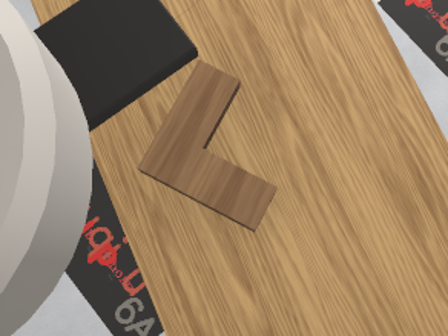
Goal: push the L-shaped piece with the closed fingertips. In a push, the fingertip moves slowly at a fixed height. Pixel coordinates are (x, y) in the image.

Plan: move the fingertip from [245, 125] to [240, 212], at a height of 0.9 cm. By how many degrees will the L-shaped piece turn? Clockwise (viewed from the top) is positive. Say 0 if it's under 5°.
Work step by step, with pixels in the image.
In the image, it goes mostly down.
The center of mass is at [205, 151].
The push's line passes right of the center of mass.
Pushing down, right of the center of mass, turns it clockwise.
Answer: 33
